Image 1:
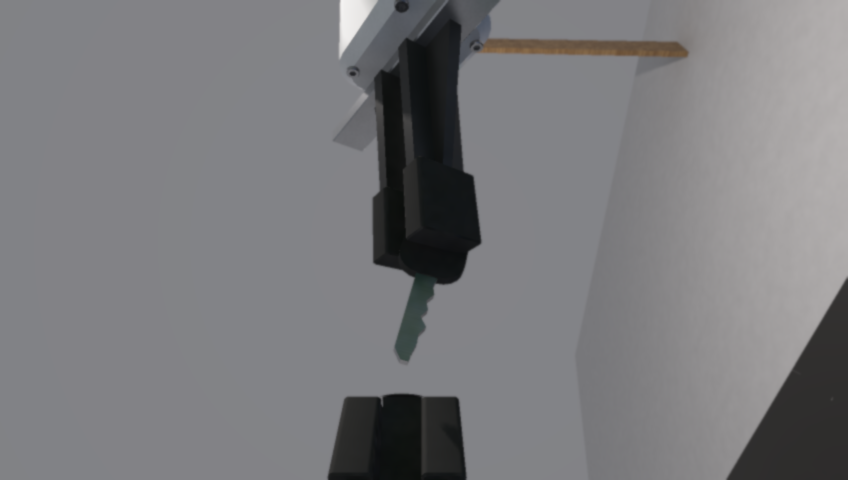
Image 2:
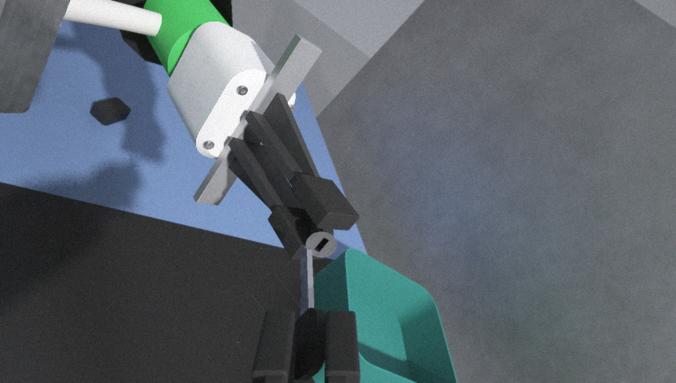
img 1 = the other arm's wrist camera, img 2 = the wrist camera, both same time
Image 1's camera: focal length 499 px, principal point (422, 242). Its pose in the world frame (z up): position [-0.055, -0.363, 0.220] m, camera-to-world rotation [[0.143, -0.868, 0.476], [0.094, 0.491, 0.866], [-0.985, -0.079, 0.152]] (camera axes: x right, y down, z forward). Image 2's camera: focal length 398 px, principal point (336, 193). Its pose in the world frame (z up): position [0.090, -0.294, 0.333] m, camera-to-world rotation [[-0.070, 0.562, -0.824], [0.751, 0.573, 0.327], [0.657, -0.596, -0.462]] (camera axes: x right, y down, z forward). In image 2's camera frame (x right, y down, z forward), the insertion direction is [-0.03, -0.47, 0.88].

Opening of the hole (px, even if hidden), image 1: (402, 399)
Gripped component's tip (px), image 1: (403, 362)
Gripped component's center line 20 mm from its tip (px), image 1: (421, 298)
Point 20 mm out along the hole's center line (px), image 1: (403, 324)
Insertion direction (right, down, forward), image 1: [0.00, 0.87, -0.49]
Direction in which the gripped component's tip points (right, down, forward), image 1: [-0.22, 0.72, -0.66]
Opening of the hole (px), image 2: (321, 244)
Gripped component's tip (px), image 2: (305, 248)
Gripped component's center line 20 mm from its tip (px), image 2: (306, 294)
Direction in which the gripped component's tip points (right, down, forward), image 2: [-0.08, -0.71, 0.70]
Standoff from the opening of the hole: 7.4 mm
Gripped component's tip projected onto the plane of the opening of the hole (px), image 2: (306, 237)
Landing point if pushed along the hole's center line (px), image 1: (403, 392)
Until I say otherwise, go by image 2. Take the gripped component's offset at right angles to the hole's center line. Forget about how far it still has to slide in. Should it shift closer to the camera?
No
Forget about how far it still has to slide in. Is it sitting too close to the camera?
Yes
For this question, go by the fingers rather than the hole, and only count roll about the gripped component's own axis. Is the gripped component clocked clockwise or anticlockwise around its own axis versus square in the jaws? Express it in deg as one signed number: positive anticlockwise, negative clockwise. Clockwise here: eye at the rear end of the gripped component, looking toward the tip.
-28
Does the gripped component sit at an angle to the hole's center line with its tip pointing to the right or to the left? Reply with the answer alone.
Left
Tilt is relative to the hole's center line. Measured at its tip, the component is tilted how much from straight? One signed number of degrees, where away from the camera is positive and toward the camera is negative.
-17°
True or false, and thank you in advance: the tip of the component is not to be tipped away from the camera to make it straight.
False
